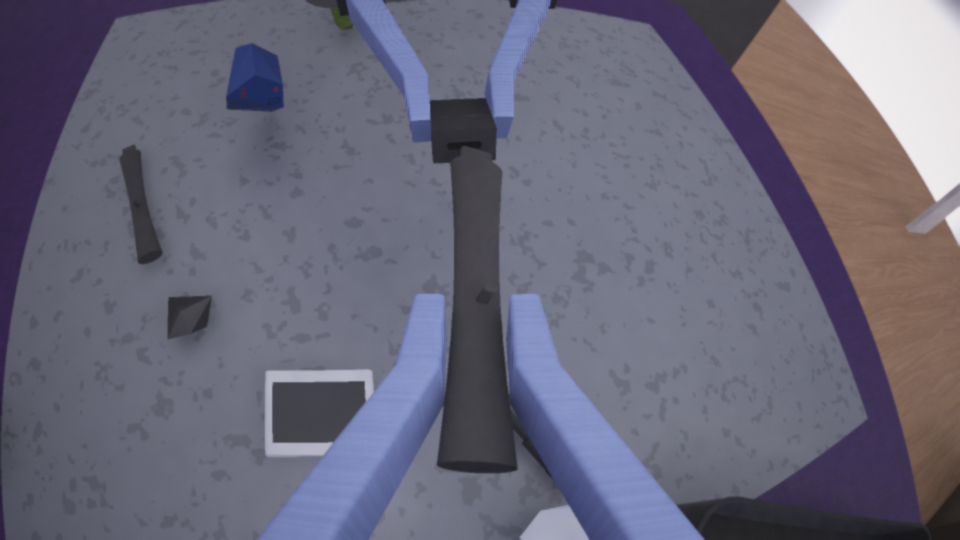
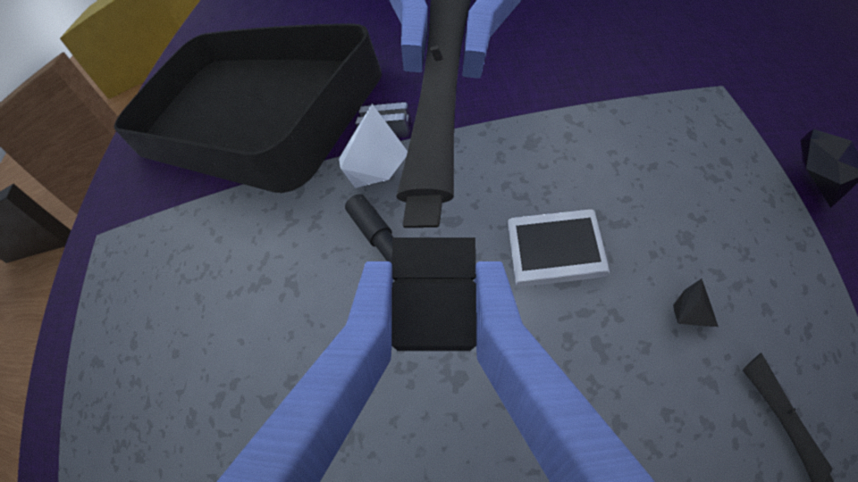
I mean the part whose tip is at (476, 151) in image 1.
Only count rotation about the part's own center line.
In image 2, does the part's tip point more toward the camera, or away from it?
toward

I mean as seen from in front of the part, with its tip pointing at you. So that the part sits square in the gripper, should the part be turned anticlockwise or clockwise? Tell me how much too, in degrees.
clockwise, 19.4°

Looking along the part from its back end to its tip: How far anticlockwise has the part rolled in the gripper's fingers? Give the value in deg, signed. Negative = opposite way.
-19.4

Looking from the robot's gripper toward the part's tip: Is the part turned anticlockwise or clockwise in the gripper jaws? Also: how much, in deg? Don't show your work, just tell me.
clockwise, 19.4°

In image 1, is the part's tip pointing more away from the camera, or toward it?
away

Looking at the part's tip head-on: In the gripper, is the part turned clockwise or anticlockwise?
anticlockwise
